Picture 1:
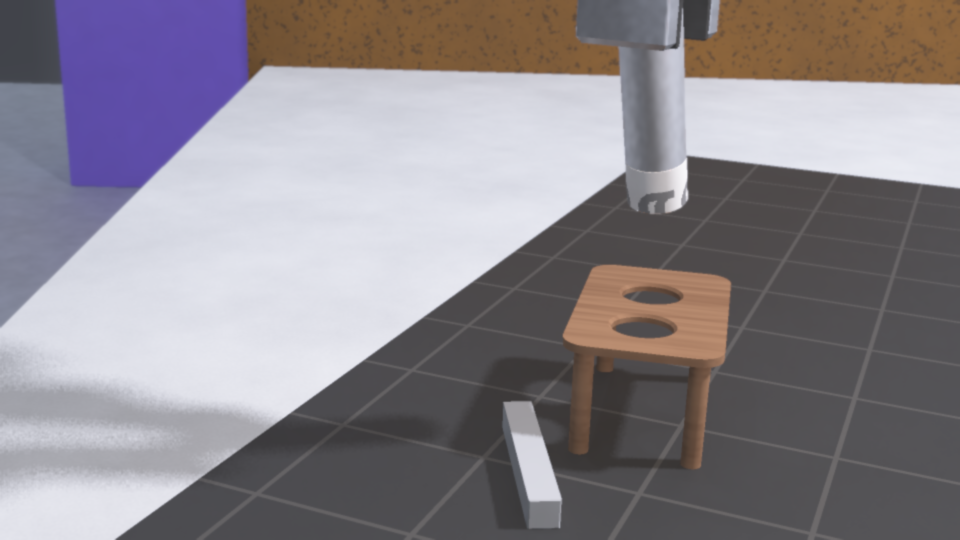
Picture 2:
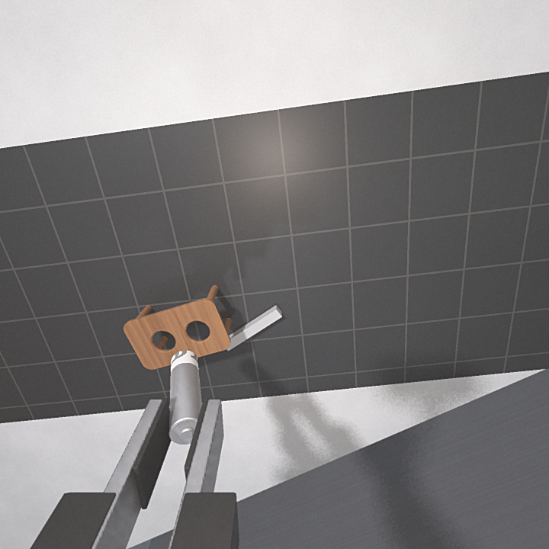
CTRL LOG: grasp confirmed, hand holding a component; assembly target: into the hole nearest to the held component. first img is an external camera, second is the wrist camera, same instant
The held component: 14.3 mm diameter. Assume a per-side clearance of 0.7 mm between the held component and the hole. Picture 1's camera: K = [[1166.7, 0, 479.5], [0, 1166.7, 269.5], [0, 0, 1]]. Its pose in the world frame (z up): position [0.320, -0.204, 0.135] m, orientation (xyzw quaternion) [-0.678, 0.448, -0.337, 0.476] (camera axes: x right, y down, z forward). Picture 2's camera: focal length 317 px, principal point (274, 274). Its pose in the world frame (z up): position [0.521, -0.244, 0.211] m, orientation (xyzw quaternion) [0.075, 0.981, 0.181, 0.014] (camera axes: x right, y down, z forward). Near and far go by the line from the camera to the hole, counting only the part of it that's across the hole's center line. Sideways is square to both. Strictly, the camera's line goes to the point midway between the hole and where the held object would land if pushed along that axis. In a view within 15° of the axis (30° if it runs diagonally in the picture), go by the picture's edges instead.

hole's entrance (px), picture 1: (642, 325)
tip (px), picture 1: (657, 200)
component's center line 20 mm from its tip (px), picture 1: (654, 124)
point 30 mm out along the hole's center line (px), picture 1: (652, 209)
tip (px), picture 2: (184, 361)
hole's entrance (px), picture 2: (197, 332)
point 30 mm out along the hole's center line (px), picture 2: (185, 360)
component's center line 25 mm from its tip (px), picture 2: (185, 391)
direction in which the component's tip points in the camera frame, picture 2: [-0.28, -0.35, 0.90]
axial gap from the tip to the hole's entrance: 3.3 cm
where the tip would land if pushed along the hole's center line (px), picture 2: (197, 330)
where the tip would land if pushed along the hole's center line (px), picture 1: (647, 326)
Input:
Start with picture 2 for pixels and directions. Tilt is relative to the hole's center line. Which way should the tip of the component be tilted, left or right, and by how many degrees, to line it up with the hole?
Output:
Right, 15 degrees
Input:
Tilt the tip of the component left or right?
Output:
Right
